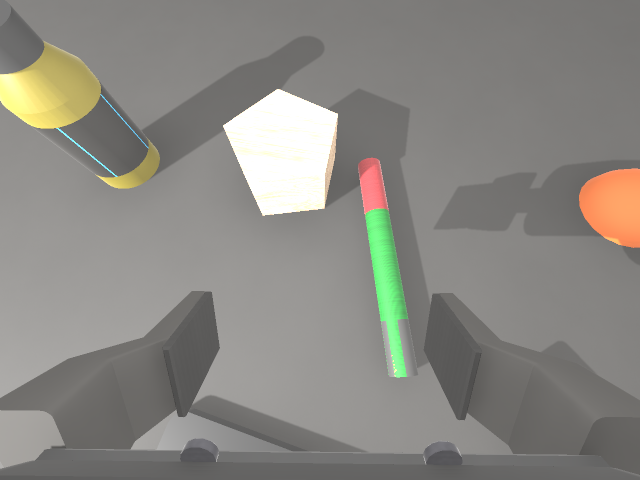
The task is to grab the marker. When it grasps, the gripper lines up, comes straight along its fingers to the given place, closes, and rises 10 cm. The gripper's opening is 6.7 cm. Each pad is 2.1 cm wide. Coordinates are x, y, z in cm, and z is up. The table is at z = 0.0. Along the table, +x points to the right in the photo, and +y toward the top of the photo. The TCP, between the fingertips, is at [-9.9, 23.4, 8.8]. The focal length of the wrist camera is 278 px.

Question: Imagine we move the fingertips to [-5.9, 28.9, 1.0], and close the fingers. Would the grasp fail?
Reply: No

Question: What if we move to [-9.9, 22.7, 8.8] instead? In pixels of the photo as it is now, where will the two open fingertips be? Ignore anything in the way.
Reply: [213, 344] and [430, 346]

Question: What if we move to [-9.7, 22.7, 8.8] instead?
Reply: [220, 342] and [437, 344]

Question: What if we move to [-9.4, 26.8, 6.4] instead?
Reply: [259, 245] and [410, 246]

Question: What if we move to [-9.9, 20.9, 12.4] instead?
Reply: [120, 458] and [525, 463]

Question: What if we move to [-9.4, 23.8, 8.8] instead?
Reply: [233, 306] and [441, 308]

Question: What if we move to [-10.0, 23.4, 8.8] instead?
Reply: [214, 320] and [424, 322]

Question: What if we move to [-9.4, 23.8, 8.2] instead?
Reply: [241, 310] and [436, 312]
